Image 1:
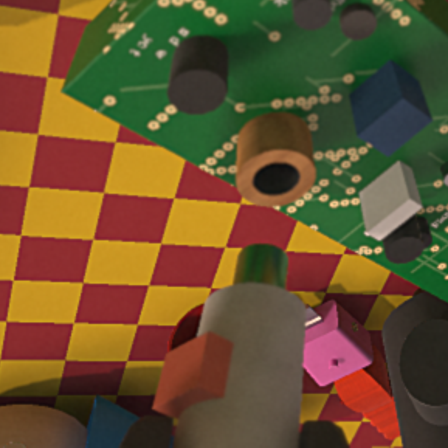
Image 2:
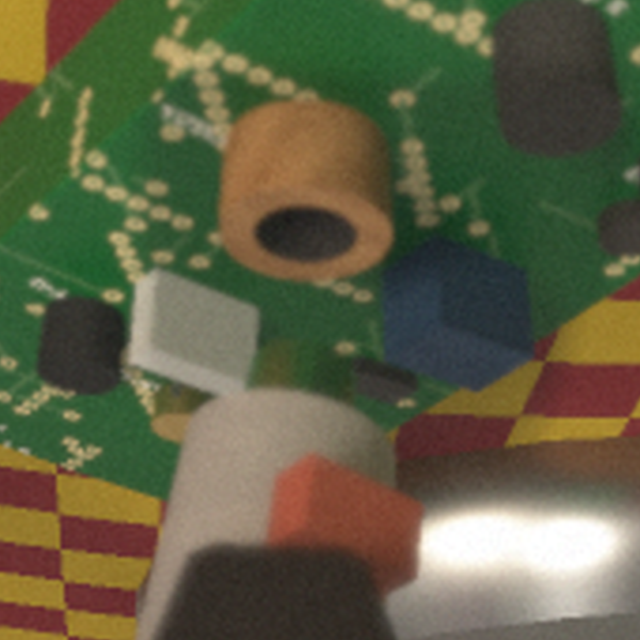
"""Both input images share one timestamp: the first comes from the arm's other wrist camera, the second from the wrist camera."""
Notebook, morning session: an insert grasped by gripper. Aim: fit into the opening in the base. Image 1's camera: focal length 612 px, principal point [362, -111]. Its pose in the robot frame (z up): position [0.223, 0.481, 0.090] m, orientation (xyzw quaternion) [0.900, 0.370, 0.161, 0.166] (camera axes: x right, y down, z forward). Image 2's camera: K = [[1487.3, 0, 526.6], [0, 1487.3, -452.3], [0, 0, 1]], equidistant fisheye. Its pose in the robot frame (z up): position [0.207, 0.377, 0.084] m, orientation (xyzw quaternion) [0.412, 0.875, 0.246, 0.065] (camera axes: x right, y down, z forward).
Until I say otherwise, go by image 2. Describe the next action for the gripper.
Tilt the insert's rear end 6.6° right and 8.6° farther from the camera, pivoting on its tip. Shift the insert 2 mm farther from the camera. Then guide it straight in.

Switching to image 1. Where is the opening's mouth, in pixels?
[276, 179]

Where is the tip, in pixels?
[263, 257]

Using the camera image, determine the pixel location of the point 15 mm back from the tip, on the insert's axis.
[243, 395]

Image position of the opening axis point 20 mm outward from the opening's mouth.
[283, 317]

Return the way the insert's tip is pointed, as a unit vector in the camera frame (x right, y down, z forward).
[0.00, -0.49, 0.87]

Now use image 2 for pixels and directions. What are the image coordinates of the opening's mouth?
[305, 235]

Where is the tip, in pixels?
[303, 370]

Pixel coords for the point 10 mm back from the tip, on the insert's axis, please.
[283, 497]

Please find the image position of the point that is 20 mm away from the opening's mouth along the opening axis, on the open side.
[304, 492]

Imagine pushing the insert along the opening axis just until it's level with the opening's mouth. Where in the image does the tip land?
[305, 216]

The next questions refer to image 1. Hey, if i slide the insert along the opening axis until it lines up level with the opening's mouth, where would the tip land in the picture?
[261, 179]

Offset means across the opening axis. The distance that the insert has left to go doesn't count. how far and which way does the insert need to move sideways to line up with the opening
2 mm right

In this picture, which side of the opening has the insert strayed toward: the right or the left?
It has strayed toward the left.
